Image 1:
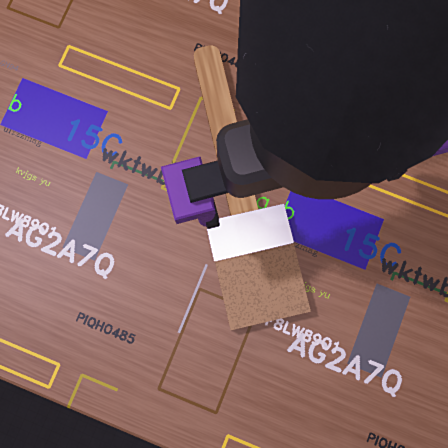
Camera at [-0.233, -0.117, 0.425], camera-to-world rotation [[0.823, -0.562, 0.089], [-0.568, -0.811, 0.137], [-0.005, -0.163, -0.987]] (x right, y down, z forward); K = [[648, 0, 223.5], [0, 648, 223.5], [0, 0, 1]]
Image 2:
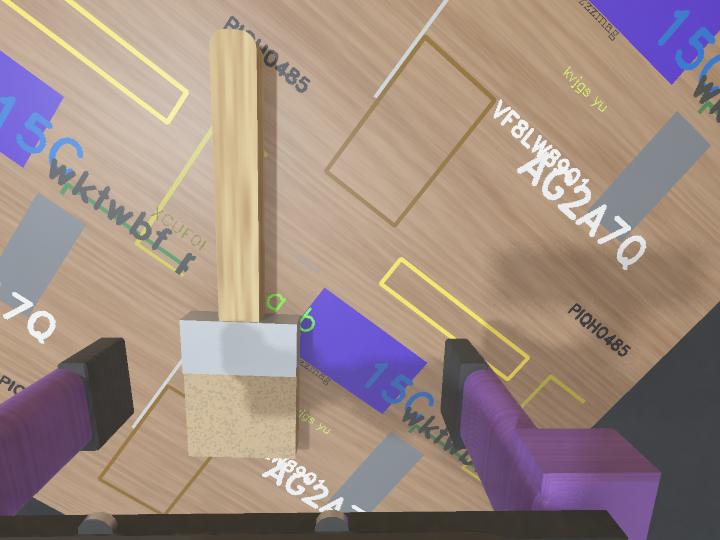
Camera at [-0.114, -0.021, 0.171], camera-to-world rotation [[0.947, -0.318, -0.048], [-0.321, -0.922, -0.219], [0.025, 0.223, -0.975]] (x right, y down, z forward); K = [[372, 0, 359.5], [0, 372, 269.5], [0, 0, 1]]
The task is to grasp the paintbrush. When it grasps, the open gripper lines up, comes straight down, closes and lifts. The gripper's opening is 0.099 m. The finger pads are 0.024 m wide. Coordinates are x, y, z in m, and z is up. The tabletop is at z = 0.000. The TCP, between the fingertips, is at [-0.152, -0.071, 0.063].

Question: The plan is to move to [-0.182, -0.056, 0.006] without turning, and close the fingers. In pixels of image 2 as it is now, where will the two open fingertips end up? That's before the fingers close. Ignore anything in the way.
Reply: [125, 306] and [341, 307]

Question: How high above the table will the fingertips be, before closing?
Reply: 0.006 m

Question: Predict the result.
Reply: It's held firmly, and lifts cleanly.

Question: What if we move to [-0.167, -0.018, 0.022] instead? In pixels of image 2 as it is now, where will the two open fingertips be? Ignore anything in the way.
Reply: [92, 218] and [344, 221]

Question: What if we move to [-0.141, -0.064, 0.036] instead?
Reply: [188, 317] and [447, 318]

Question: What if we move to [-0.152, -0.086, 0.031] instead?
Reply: [192, 368] and [433, 369]
